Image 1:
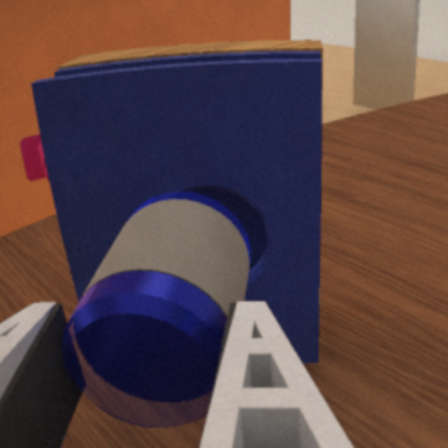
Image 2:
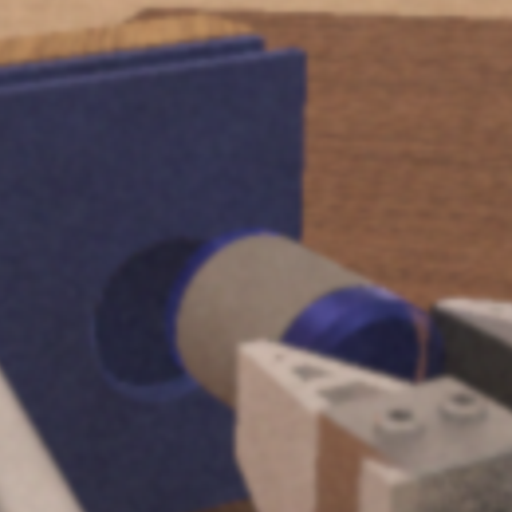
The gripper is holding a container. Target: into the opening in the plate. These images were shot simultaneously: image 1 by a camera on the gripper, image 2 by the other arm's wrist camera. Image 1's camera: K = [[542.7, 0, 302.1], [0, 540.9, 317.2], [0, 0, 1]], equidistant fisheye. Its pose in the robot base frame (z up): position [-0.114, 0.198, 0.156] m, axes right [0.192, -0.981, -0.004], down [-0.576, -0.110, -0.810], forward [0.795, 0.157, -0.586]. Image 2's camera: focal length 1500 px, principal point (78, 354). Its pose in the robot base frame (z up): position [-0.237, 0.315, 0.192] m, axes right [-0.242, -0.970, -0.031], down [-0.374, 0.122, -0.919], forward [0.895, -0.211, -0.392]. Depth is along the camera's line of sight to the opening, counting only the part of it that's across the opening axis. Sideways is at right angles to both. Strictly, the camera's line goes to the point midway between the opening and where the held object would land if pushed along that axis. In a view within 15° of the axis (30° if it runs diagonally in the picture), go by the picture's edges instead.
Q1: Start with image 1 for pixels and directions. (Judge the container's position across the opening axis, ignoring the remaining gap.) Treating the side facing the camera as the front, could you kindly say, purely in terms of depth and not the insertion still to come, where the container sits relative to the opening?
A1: In front of it
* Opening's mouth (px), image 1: (211, 242)
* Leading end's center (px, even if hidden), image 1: (187, 247)
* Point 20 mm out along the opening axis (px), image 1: (198, 284)
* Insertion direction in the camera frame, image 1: [0.00, -0.59, 0.81]
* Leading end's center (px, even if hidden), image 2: (232, 304)
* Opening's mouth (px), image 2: (169, 321)
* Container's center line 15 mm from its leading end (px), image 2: (282, 335)
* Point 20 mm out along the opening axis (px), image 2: (226, 360)
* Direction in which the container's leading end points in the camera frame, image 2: [-0.42, -0.34, 0.84]
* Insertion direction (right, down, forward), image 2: [-0.42, -0.34, 0.84]
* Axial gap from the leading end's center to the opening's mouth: 23.0 mm
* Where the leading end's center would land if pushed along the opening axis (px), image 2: (164, 262)
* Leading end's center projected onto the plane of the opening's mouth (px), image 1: (204, 202)
